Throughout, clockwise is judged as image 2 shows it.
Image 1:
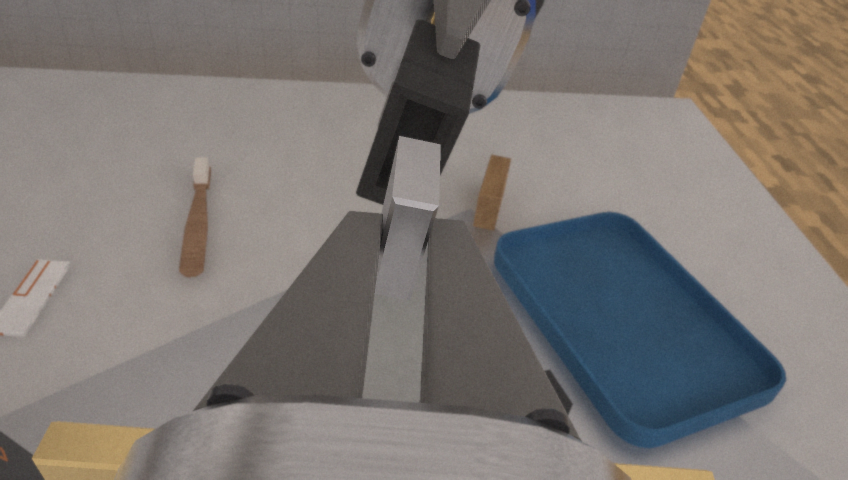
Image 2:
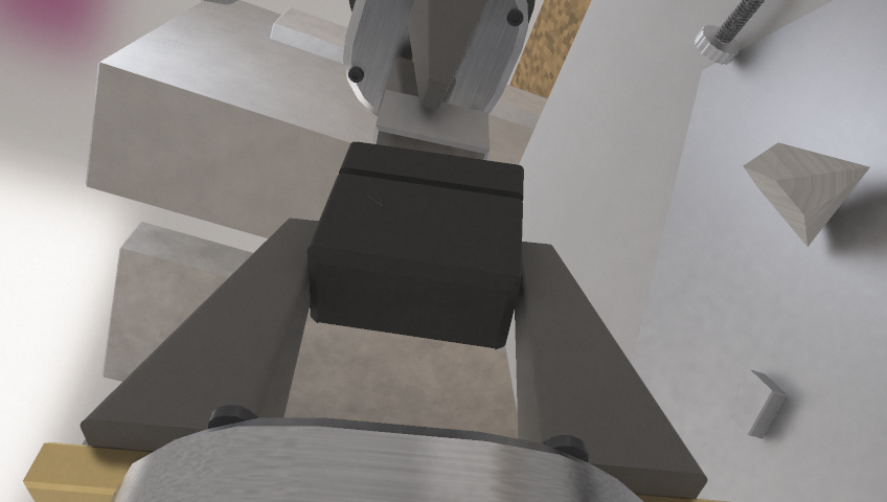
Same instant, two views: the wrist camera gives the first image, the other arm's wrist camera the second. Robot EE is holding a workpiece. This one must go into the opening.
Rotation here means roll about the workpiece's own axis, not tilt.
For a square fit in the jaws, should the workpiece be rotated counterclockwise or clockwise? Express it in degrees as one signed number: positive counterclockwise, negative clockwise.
-8
